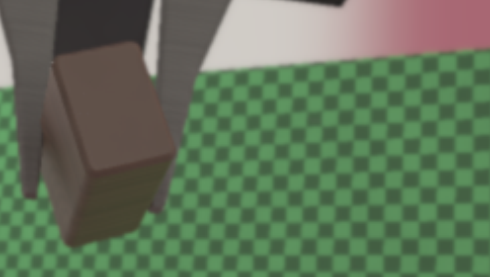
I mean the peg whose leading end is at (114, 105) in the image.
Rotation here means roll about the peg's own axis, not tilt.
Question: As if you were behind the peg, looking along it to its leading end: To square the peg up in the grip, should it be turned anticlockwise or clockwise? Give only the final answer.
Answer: Anticlockwise
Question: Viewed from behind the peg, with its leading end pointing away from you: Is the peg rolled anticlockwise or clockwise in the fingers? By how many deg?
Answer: Clockwise, 21.3°
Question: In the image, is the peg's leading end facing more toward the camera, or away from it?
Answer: Toward
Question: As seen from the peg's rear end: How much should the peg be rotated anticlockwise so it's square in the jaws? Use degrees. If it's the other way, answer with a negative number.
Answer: +21.3
